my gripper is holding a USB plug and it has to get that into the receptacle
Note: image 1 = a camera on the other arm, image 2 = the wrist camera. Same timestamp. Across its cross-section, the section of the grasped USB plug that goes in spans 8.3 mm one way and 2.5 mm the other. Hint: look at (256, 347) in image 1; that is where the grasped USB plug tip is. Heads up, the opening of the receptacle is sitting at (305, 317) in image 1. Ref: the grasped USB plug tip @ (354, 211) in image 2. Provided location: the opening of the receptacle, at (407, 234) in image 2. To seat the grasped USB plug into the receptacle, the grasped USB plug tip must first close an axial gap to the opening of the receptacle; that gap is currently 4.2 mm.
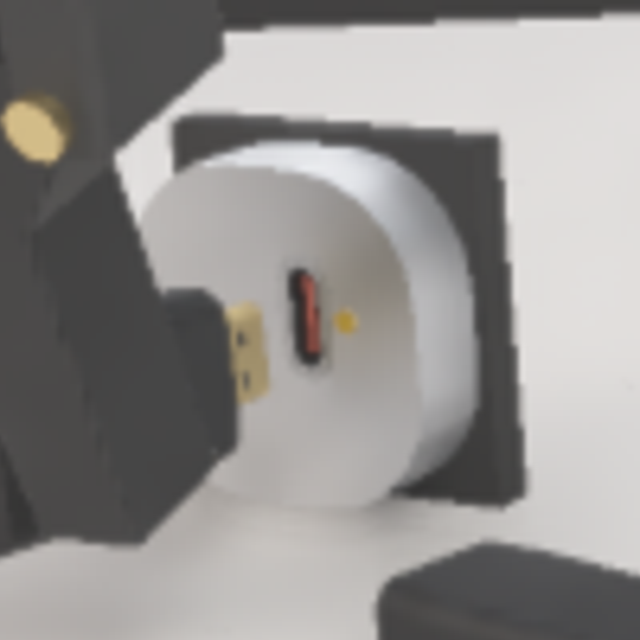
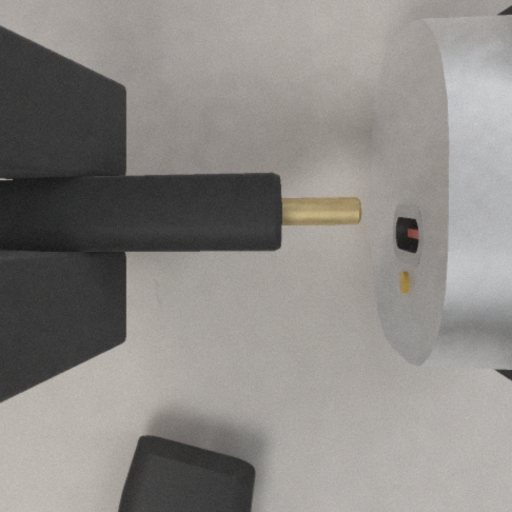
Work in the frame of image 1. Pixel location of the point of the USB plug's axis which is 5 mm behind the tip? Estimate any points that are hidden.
(218, 364)
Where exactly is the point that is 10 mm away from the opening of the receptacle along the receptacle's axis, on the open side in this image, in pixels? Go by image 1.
(229, 349)
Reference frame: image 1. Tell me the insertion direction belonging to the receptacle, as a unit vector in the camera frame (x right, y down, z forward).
[0.46, -0.24, 0.85]
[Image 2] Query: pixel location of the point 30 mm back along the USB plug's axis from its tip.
(39, 214)
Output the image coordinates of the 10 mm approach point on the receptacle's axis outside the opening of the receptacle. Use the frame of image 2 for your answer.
(291, 233)
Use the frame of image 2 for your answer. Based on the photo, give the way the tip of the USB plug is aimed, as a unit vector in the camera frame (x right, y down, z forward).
[0.98, -0.01, -0.20]
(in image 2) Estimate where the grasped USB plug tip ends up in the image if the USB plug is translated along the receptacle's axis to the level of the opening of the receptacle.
(402, 211)
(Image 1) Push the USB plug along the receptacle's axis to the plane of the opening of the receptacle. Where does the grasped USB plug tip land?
(287, 334)
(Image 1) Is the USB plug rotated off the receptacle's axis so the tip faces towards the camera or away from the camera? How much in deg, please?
0°
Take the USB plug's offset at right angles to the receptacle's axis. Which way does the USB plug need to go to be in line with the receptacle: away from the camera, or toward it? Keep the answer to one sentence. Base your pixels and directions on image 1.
It needs to go toward the camera.
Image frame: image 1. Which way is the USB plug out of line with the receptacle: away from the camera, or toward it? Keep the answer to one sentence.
It is out of line away from the camera.
